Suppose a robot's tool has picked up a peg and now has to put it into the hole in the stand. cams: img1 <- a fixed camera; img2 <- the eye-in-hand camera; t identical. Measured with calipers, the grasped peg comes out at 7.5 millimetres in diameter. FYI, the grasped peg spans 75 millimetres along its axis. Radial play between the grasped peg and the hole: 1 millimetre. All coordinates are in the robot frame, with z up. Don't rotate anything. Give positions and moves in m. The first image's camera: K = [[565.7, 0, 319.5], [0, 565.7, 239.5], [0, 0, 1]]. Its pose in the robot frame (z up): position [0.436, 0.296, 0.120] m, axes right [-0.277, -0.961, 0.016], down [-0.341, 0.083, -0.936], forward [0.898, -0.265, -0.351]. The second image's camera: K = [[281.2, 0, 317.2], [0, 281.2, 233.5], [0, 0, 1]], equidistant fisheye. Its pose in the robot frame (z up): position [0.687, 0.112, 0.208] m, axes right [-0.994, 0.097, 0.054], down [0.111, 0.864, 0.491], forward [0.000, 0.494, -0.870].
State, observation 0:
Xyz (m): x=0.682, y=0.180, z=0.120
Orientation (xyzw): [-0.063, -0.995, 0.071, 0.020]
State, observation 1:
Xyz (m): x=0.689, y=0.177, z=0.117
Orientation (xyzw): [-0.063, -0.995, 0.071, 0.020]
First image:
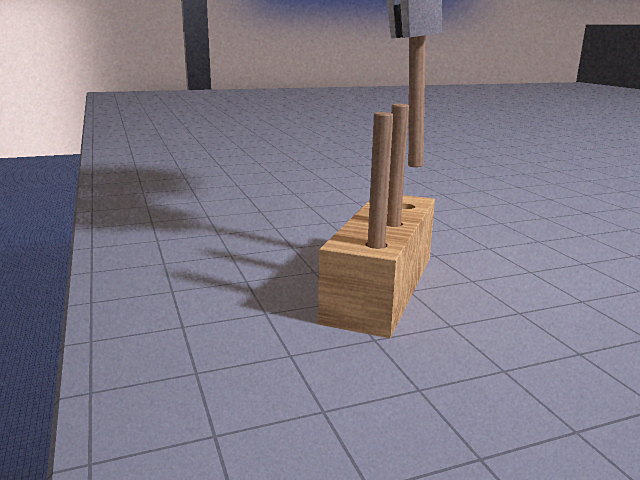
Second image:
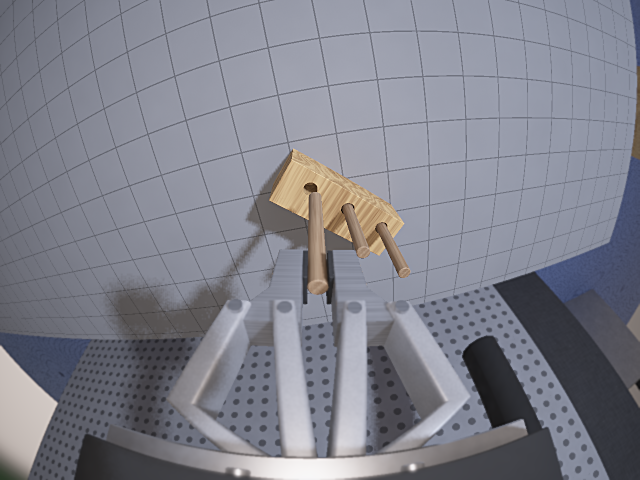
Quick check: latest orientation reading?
[-0.063, -0.995, 0.071, 0.020]
